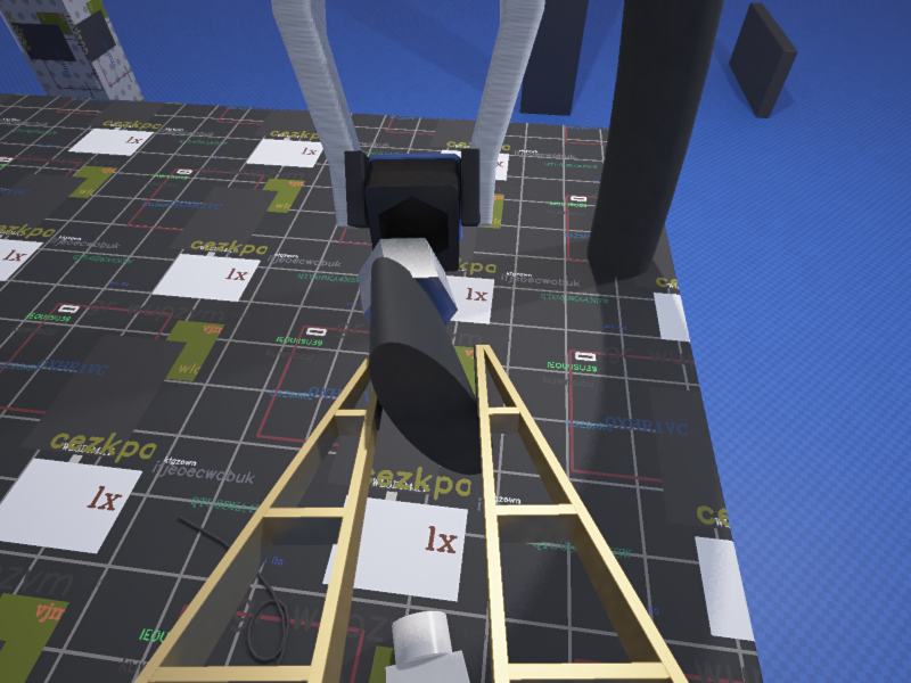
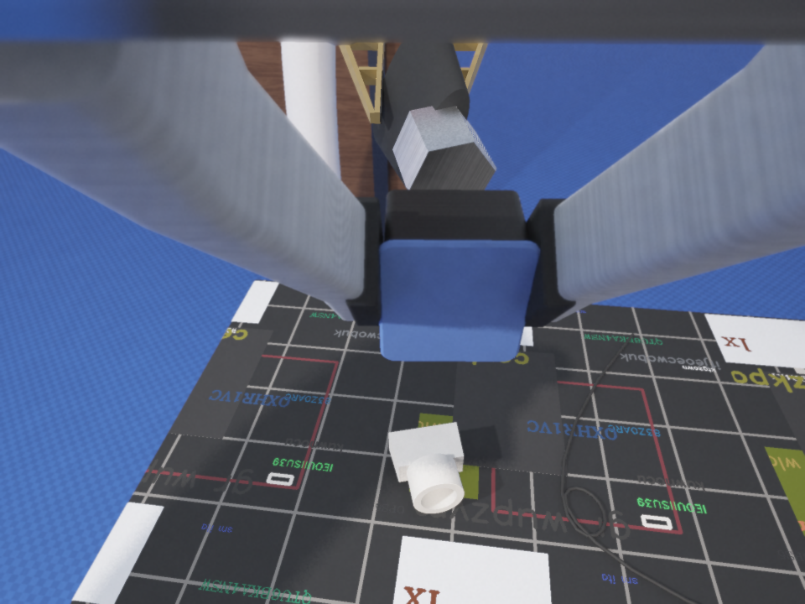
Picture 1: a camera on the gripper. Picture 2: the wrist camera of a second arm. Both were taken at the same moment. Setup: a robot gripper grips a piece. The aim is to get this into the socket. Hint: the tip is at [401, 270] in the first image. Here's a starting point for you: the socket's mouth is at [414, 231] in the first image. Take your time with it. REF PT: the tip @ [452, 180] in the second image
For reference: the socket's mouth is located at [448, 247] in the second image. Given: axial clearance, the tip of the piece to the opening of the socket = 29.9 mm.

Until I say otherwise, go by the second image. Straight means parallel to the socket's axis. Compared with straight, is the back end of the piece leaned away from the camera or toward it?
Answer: Toward the camera
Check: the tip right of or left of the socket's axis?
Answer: Right
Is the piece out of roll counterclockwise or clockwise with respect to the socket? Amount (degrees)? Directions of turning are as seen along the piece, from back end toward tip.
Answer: 23° counterclockwise
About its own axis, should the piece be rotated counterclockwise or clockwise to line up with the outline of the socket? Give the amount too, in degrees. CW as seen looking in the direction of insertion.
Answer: 23° clockwise
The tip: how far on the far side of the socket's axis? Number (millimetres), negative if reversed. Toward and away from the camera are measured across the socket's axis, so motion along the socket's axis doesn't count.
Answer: -3
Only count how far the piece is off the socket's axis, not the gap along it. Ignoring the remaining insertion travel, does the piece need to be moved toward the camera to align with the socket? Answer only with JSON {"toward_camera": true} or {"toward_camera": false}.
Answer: {"toward_camera": false}
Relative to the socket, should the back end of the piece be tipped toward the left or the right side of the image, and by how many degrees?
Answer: Toward the right side, 12 degrees
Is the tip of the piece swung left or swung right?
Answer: It's swung right.
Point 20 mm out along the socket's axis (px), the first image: [411, 261]
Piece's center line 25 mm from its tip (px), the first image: [412, 313]
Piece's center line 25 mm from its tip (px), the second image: [433, 139]
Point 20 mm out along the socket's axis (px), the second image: [445, 206]
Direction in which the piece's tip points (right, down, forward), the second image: [0.20, 0.71, -0.67]
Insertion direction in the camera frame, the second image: [-0.01, 0.70, -0.71]
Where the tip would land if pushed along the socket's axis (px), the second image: [459, 238]
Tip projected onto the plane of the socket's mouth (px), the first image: [406, 224]
